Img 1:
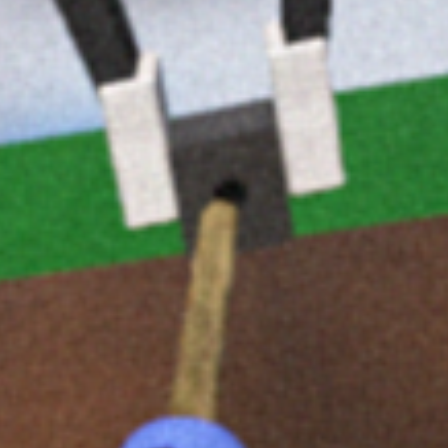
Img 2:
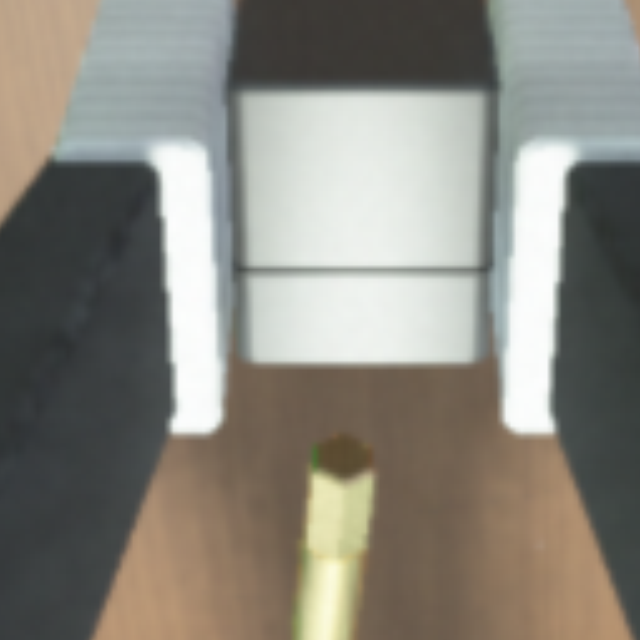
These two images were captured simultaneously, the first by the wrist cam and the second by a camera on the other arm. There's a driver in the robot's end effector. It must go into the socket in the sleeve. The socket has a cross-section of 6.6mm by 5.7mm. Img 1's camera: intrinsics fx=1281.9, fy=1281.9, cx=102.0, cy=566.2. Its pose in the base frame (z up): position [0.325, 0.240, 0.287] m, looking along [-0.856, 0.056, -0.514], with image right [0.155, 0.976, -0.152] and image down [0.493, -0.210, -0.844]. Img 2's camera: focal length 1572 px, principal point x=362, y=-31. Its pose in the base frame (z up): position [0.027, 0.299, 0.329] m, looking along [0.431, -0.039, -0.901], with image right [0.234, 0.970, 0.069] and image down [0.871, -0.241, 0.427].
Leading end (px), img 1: x=220, y=216
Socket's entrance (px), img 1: x=231, y=196
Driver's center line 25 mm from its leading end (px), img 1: x=210, y=289
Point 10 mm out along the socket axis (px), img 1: x=231, y=213
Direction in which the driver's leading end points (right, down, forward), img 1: [0.13, -0.64, 0.76]
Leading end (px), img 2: x=343, y=457
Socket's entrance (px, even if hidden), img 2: x=362, y=280
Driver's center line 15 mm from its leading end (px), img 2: x=331, y=568
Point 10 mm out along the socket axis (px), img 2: x=362, y=377
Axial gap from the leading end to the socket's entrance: 17.1 mm
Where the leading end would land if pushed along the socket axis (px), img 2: x=342, y=294
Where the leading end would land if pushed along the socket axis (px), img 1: x=220, y=187
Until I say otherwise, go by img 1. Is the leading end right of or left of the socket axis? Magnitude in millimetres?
1.9 mm left
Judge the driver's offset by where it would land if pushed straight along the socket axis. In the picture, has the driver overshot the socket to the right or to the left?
It has overshot to the left.
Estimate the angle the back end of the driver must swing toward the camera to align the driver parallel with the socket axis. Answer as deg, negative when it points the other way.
8
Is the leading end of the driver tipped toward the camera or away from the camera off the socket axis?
Toward
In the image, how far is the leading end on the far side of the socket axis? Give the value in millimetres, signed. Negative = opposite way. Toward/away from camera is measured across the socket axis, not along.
-1.6
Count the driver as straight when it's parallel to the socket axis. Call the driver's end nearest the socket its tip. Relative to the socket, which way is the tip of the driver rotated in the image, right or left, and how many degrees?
Right, 4 degrees
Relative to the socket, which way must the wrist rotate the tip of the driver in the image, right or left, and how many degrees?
Left, 4 degrees
